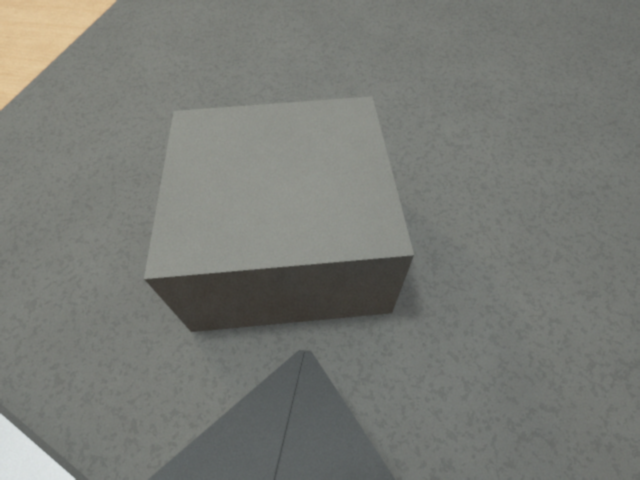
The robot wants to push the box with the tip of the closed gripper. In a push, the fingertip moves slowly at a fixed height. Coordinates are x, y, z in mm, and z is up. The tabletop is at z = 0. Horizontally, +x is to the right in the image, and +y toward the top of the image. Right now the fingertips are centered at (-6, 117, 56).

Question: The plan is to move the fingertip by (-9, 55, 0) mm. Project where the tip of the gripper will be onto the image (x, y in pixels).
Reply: (288, 242)

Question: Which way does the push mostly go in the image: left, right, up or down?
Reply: up

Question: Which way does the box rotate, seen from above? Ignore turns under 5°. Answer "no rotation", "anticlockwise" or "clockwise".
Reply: no rotation
